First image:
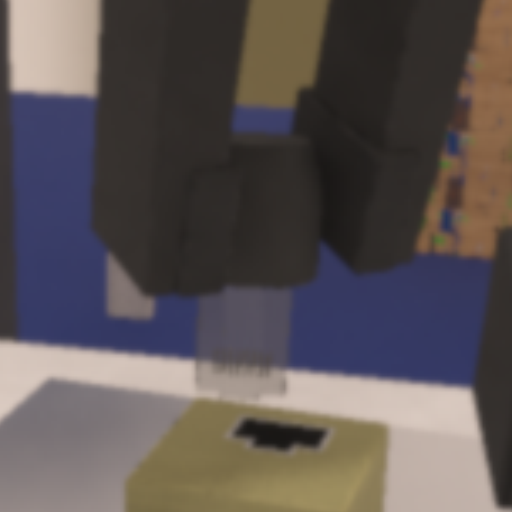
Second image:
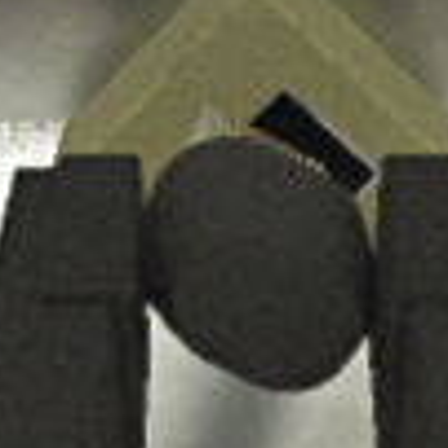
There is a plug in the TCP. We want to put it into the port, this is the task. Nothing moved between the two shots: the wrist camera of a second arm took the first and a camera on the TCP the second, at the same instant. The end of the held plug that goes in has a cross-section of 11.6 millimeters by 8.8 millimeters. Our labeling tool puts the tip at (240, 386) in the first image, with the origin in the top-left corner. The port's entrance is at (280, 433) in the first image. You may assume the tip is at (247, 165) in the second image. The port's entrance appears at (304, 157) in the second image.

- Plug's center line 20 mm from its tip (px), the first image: (248, 236)
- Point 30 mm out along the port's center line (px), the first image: (290, 213)
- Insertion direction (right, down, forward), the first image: [-0.02, 0.93, 0.36]
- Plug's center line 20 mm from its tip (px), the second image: (258, 251)
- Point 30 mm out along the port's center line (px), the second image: (315, 302)
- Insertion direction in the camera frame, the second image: [0.00, -0.46, 0.89]
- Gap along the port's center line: 7 mm
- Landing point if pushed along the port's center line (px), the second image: (247, 138)
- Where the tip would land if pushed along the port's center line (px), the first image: (239, 434)
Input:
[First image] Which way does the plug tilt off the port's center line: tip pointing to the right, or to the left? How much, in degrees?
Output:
1 deg left
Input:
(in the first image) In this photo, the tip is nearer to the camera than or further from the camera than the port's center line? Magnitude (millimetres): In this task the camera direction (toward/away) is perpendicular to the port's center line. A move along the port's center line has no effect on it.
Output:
1 mm nearer
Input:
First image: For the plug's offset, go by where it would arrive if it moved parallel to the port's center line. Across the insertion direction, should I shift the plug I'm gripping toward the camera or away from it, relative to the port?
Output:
I should shift it away from the camera.
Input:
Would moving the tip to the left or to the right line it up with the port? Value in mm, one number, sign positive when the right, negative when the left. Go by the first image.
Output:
5
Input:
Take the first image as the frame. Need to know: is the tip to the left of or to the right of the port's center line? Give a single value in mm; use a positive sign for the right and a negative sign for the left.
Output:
-5
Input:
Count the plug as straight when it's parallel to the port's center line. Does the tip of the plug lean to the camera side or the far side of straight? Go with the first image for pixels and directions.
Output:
It leans to the camera side, by 3°.
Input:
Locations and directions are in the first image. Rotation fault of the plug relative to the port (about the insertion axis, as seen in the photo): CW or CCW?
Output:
CCW
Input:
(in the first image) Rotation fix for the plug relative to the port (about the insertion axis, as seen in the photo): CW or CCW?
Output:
CW
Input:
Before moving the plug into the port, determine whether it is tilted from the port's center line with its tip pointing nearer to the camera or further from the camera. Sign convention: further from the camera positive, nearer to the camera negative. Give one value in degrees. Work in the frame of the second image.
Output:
2
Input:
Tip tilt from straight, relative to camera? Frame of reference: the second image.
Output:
2° away from the camera.
